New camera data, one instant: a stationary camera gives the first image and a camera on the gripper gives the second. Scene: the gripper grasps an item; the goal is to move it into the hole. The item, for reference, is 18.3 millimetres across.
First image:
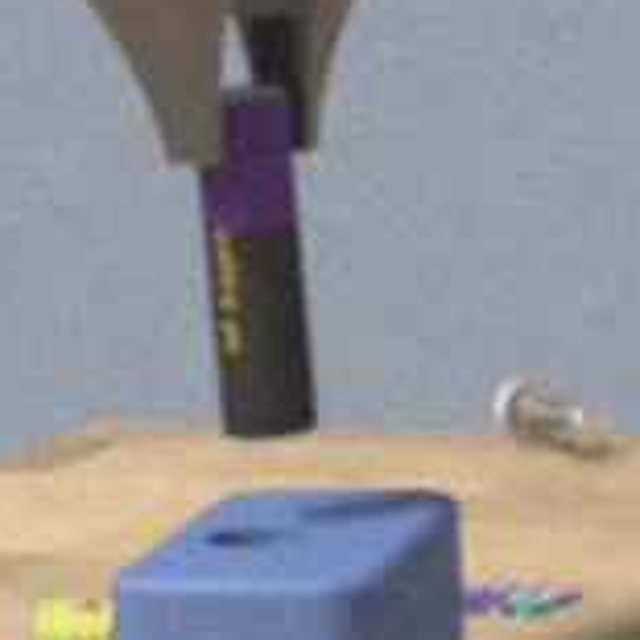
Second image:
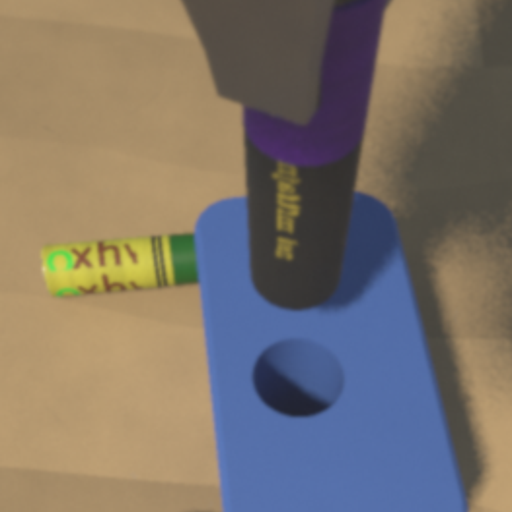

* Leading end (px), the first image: (270, 430)
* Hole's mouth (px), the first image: (256, 536)
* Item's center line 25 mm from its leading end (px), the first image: (258, 301)
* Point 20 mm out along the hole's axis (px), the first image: (251, 431)
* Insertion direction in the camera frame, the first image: [0.04, 0.99, 0.09]
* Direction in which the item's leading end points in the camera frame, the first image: [0.09, 0.98, 0.16]
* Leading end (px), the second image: (295, 272)
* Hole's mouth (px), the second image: (298, 376)
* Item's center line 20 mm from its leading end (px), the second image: (299, 207)
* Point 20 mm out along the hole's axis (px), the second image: (304, 324)
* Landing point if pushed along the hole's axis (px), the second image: (290, 323)
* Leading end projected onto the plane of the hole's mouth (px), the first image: (274, 523)
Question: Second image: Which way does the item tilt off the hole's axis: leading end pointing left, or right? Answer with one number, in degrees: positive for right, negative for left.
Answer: 0.9
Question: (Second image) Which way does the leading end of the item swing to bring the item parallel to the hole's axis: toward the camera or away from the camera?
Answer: Toward
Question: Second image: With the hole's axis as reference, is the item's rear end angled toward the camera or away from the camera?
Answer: Toward
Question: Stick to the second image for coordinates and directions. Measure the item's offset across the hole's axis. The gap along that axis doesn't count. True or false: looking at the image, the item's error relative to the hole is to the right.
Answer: False
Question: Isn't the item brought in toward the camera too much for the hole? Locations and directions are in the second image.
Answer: No
